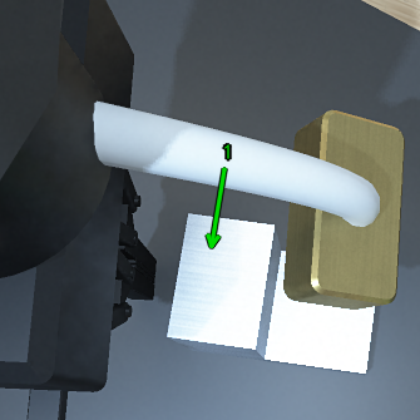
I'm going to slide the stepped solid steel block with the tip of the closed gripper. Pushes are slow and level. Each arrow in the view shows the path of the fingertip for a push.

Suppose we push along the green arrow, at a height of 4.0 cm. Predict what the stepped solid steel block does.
It slides, and turns counterclockwise by about 15° (seen from above).

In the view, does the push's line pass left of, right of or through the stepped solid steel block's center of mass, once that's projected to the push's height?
Left of it

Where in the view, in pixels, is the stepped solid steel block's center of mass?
[250, 297]

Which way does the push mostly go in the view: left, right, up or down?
down

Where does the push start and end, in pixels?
From [224, 169] to [211, 246]
